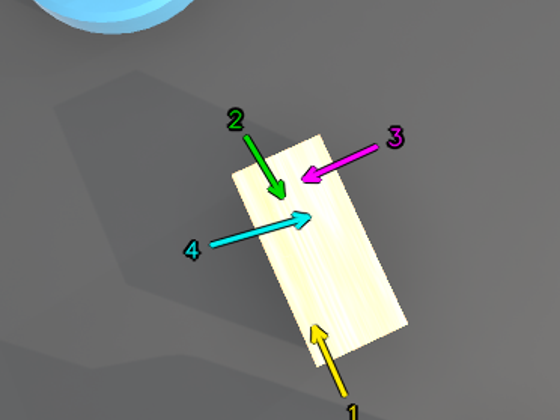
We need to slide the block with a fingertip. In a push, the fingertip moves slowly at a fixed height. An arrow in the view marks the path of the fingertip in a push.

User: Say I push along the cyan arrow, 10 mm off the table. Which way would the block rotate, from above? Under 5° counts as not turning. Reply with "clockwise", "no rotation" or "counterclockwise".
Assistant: clockwise
